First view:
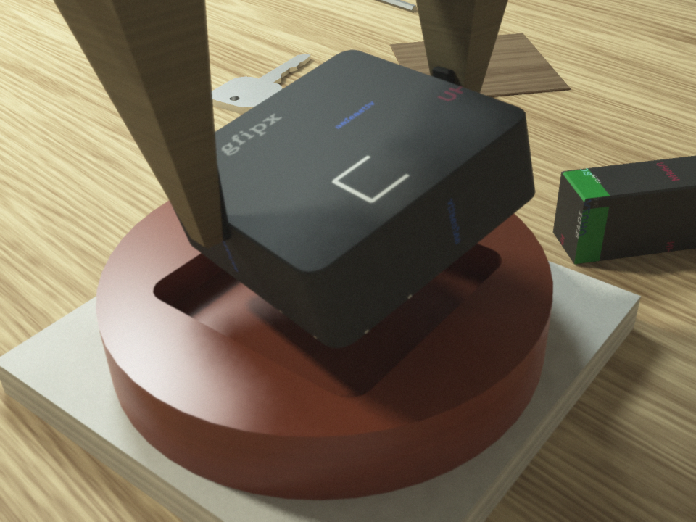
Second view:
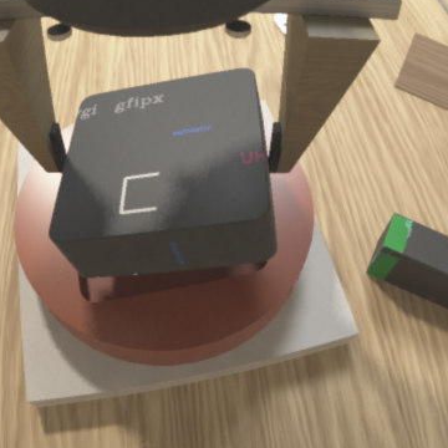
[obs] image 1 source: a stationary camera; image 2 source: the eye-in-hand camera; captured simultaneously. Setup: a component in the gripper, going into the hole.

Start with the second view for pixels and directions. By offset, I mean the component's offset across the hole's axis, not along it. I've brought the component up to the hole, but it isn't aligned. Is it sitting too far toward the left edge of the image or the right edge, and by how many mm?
The right edge, 5.7 mm
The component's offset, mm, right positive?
5.7 mm
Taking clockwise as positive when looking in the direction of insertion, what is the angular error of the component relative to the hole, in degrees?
12.5°
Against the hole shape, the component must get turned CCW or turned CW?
CCW
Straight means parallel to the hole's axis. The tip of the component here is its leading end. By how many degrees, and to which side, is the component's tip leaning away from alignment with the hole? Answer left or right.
12.2 degrees, right
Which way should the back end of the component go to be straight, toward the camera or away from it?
Toward the camera, by 5.4°.
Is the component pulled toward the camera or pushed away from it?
pulled
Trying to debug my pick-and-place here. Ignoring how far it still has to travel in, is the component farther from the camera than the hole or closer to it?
Closer
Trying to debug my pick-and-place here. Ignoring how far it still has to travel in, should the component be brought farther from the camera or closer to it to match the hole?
Farther
